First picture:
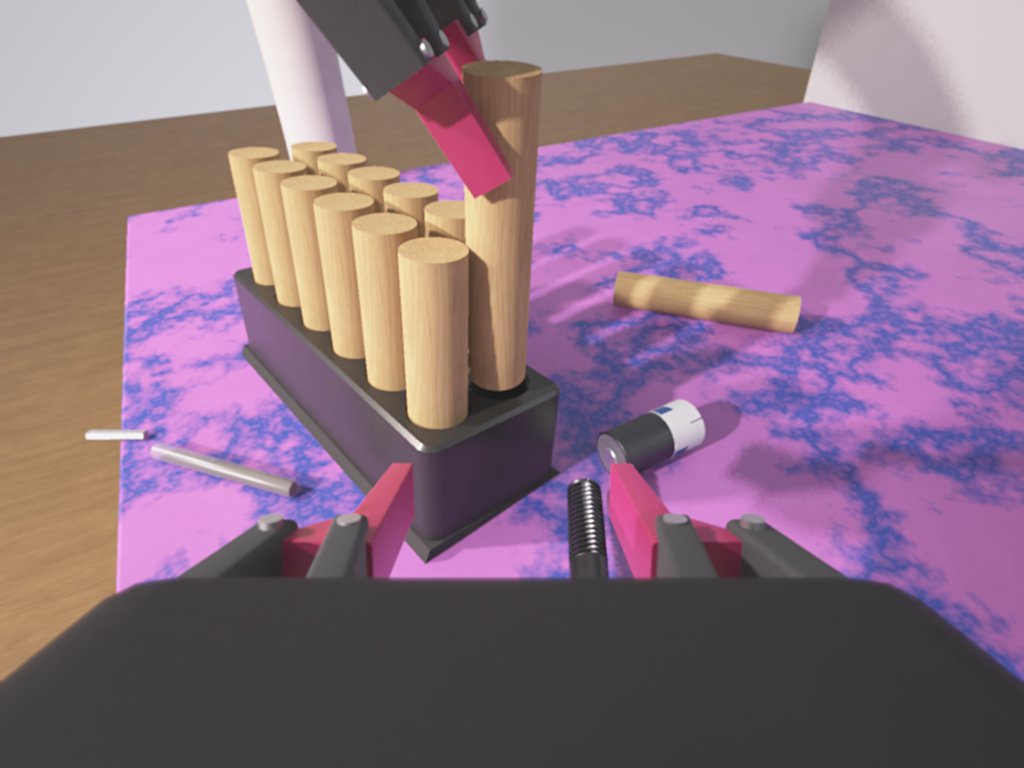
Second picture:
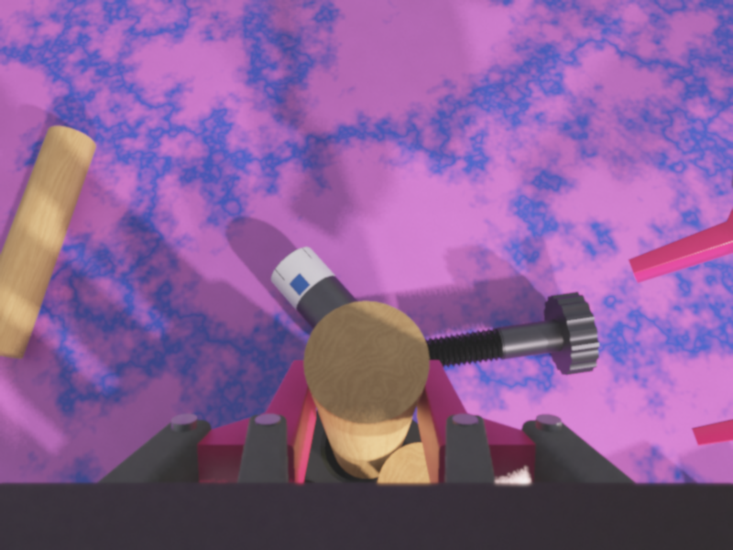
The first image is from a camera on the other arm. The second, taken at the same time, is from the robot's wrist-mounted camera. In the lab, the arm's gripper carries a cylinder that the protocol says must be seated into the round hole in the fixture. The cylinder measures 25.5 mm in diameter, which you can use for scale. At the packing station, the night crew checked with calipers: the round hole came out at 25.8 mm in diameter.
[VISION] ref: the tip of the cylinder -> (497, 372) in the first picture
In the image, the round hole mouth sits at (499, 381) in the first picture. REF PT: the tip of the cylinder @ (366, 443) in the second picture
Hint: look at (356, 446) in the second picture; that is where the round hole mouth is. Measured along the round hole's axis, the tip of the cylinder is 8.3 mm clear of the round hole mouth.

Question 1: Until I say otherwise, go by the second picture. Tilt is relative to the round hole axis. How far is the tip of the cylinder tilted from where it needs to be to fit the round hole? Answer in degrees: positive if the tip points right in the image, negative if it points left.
-6°
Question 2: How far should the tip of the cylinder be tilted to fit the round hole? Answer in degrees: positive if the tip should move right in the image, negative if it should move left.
+6°
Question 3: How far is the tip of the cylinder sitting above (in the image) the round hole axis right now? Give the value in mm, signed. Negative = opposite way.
-0.2
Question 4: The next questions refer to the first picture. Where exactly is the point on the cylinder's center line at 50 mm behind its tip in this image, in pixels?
(498, 273)
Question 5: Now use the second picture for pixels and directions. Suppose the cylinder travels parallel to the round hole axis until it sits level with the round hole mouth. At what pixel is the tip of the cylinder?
(368, 446)
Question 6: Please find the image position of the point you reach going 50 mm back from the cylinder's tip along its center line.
(366, 421)
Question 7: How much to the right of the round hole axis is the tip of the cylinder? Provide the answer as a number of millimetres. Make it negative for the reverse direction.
4.9
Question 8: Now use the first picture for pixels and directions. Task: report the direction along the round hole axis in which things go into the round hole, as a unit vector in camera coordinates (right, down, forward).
[-0.05, 0.83, 0.56]
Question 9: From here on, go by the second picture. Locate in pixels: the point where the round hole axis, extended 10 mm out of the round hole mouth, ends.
(353, 442)
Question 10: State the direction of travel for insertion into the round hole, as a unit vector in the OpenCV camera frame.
[0.10, 0.38, 0.92]
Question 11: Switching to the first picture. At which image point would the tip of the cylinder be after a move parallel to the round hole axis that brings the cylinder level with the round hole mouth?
(496, 387)
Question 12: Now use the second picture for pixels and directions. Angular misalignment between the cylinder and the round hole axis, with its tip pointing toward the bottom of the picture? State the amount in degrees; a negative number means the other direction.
0
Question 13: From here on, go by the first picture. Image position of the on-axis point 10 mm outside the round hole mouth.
(499, 363)
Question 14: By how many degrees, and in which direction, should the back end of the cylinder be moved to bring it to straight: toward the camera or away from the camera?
6°, away from the camera
